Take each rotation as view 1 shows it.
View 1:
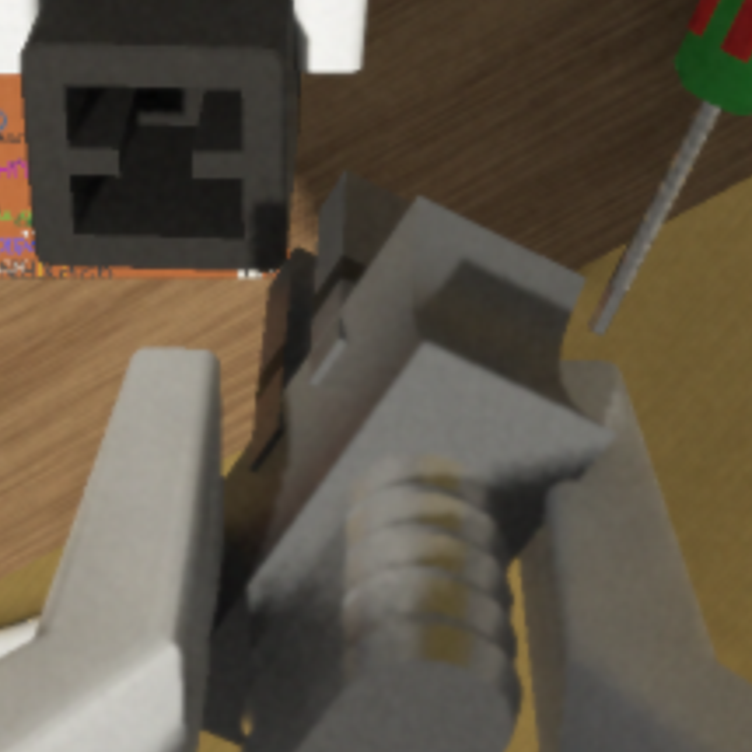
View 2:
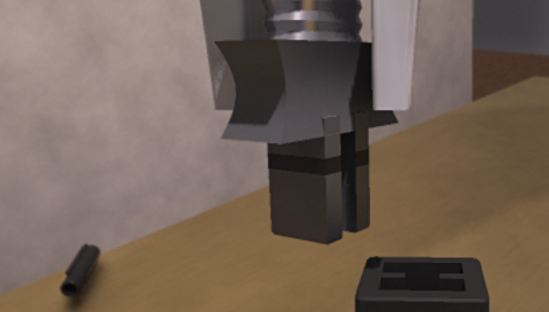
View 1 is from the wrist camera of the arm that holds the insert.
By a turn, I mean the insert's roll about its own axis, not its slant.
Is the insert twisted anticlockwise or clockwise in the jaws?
clockwise
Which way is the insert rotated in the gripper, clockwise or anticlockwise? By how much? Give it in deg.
28 degrees clockwise
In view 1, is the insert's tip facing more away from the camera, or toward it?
away
